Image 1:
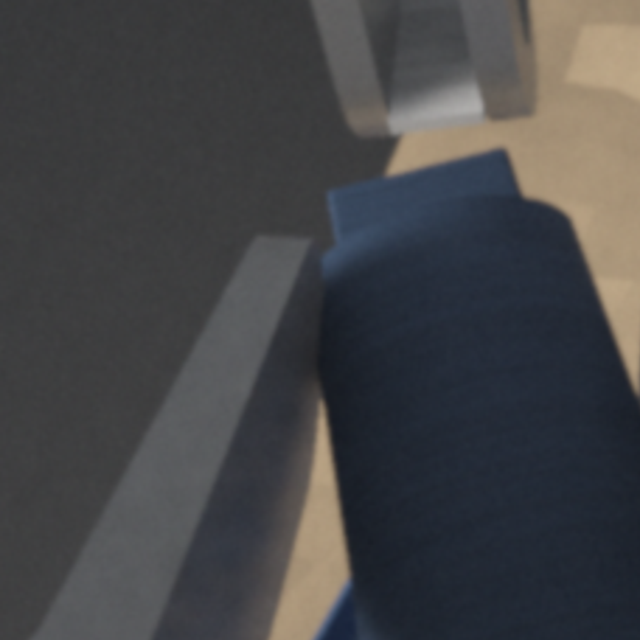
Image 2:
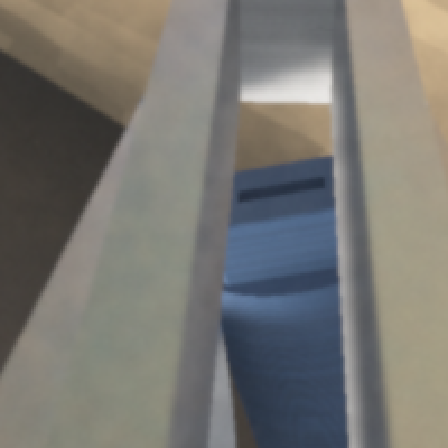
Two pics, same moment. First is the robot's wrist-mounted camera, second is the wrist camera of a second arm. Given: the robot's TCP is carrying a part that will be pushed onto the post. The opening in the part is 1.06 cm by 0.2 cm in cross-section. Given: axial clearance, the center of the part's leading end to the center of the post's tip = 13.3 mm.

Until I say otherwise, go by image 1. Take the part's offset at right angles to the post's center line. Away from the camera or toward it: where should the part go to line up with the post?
Away from it
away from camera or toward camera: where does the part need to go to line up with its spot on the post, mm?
away from camera, 1.4 mm
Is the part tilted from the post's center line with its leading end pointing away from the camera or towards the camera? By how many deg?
away, 5.9°
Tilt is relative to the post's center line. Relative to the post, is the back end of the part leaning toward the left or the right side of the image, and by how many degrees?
Toward the right side, 12.1 degrees
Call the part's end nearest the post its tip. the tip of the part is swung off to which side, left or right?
left
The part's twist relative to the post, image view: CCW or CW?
CW
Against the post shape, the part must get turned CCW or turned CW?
CCW
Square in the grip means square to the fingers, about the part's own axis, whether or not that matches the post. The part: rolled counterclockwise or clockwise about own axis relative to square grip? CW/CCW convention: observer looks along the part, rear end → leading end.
counterclockwise
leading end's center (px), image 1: (425, 202)
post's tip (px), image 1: (436, 123)
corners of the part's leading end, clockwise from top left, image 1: (326, 189), (506, 143), (519, 214), (347, 258)
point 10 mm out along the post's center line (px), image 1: (432, 189)
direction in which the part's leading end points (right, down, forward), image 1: [-0.20, -0.64, 0.74]
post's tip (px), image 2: (285, 97)
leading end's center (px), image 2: (281, 189)
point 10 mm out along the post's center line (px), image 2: (284, 160)
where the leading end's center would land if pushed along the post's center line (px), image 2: (282, 105)
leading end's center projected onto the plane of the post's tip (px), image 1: (431, 113)
